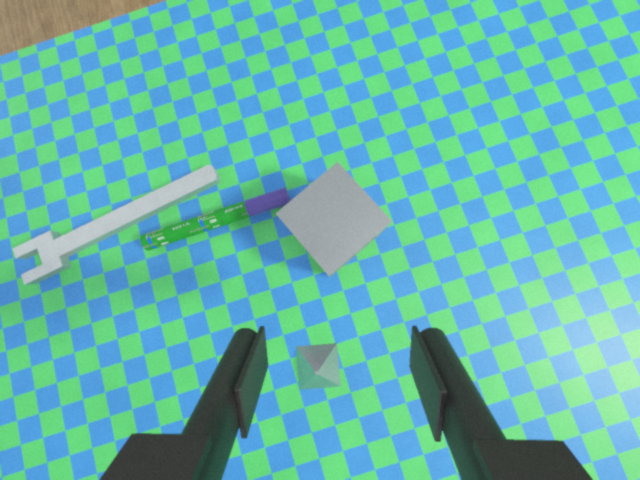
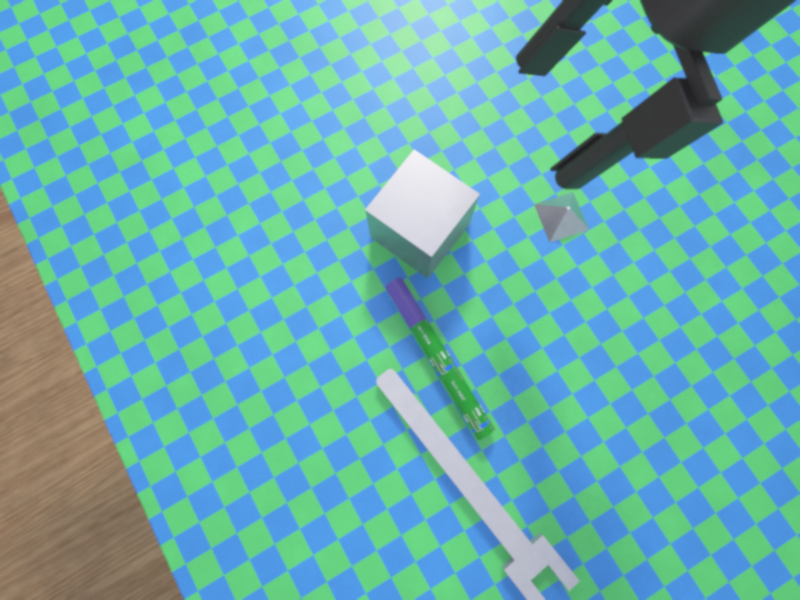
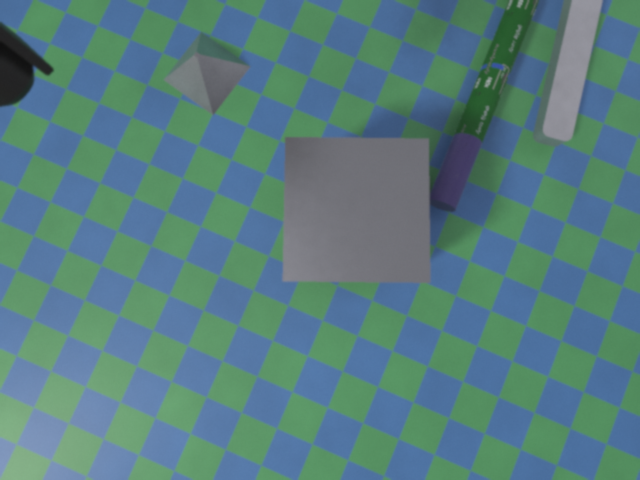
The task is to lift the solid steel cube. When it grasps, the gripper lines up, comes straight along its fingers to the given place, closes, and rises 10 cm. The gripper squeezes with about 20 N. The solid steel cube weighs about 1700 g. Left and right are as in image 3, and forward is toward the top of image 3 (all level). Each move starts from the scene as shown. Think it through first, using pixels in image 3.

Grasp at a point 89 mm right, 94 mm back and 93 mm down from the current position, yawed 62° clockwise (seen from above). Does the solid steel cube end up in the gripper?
Open fingertips: [353, 302] and [493, 334]
Their height above the table: 44 mm
Way in: a finger hits the solid steel cube at [362, 260].
Answer: No.

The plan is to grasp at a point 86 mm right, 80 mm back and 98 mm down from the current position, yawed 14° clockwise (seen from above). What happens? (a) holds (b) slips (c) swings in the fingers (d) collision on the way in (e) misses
Open fingertips: [357, 326] and [468, 246]
Their height above the table: 38 mm
Way in: clear.
The fingers overlap it by 29 mm from their tips.
They meet a corner or a slope.
That's too steep for friction to hold.
Answer: b
